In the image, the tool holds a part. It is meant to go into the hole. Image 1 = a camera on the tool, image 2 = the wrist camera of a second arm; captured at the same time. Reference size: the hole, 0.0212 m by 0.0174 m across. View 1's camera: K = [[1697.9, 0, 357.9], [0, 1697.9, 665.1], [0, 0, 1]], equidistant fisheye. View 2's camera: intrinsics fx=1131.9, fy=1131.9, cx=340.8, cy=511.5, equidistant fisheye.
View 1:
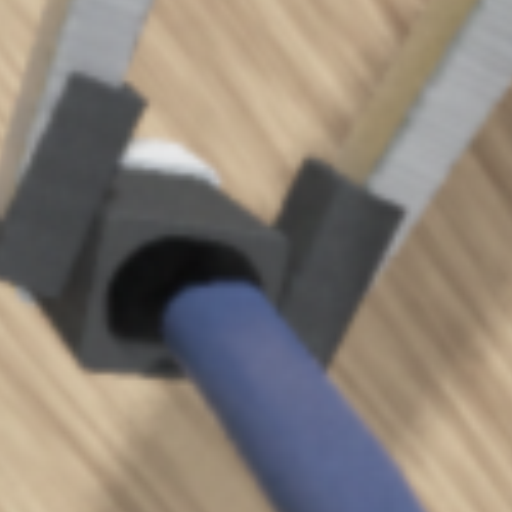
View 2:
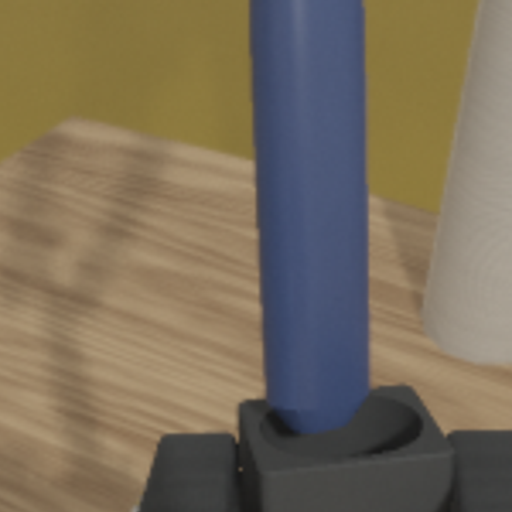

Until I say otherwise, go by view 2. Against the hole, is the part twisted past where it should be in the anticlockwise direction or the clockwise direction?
anticlockwise
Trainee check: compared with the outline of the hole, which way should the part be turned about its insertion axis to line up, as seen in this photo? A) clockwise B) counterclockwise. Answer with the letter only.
A
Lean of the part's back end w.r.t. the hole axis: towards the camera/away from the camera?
away
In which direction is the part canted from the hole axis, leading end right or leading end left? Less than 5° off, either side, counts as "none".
none
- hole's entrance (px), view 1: (185, 303)
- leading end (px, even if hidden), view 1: (207, 310)
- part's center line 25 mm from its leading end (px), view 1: (265, 391)
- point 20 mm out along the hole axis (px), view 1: (232, 352)
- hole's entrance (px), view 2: (341, 424)
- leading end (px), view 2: (318, 422)
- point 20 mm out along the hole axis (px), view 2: (342, 277)
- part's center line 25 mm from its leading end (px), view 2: (313, 231)
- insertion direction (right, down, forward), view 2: [0.00, 0.85, 0.52]
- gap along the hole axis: 0.4 mm
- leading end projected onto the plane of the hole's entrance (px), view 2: (318, 425)
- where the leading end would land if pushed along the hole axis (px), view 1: (206, 309)
